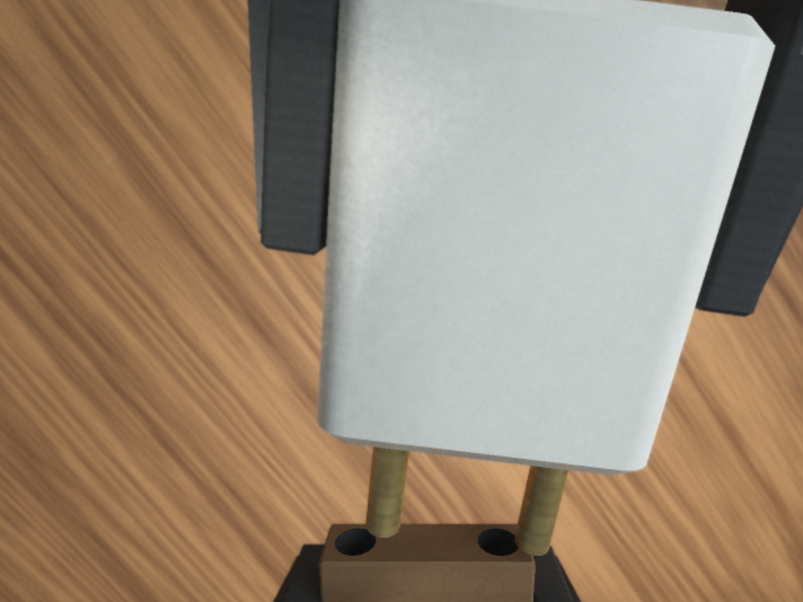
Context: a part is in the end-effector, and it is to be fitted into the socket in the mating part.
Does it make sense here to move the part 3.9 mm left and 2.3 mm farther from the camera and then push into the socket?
No. Tilt the part's back end 7.1 degrees left and 5.3 degrees farther from the camera, pivoting on its tip. Then make that move, and slide it straight in.
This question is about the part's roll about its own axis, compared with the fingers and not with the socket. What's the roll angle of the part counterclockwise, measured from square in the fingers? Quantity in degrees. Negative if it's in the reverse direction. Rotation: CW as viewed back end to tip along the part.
-0.6
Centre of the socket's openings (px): (426, 541)
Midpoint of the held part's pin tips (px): (456, 536)
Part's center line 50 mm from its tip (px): (530, 111)
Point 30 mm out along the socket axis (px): (426, 321)
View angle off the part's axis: 48.4 degrees
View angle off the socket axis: 52.5 degrees
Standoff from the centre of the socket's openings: 2.6 mm
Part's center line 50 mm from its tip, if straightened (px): (463, 115)
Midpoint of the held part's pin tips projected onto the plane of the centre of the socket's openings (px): (456, 554)
